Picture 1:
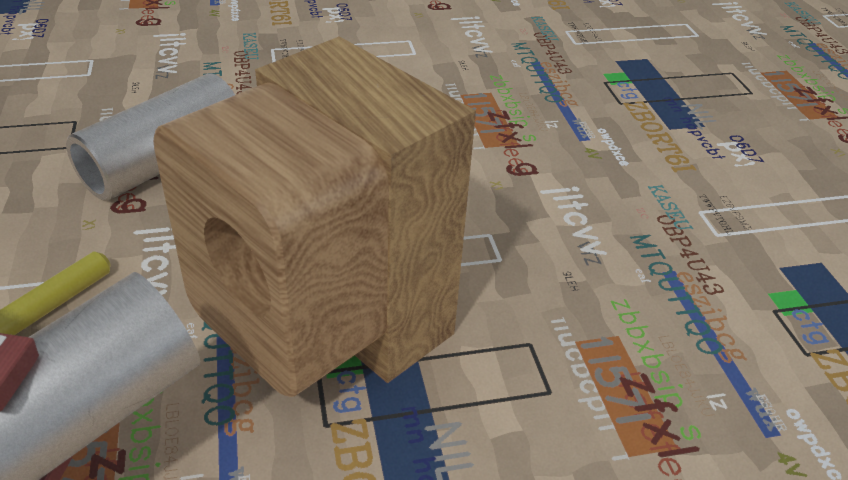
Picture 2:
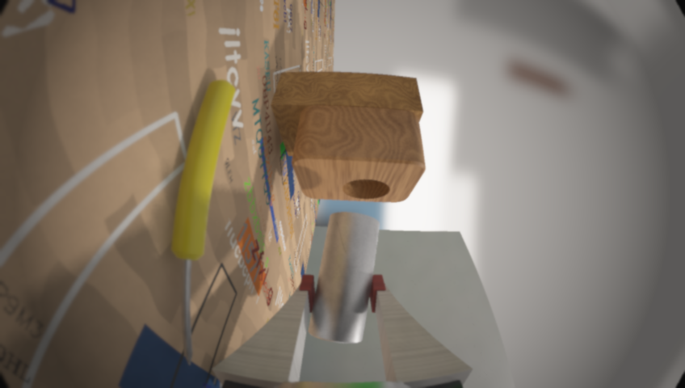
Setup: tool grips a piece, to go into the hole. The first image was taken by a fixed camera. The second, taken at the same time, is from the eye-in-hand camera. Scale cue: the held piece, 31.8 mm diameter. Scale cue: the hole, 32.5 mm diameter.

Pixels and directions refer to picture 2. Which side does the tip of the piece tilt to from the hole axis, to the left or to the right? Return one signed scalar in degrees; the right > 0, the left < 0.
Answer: 7
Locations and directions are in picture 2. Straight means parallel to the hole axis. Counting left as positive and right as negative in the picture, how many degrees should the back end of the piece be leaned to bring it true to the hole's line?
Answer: -7°
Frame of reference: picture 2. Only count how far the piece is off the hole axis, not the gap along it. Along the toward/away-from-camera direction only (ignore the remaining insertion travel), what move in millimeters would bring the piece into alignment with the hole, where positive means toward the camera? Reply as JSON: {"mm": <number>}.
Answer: {"mm": -3.1}
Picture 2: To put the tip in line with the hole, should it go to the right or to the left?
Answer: right
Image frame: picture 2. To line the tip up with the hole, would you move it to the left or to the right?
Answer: right
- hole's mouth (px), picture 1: [236, 268]
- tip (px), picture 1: [165, 319]
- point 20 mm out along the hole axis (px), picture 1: [175, 301]
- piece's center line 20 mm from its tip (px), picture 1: [101, 361]
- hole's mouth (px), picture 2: [366, 190]
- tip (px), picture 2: [354, 220]
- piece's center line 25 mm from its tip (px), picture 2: [348, 259]
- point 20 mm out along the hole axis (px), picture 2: [365, 218]
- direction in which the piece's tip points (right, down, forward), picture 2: [0.17, -0.91, 0.39]
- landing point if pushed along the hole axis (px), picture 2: [355, 187]
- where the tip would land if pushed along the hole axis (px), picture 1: [234, 281]
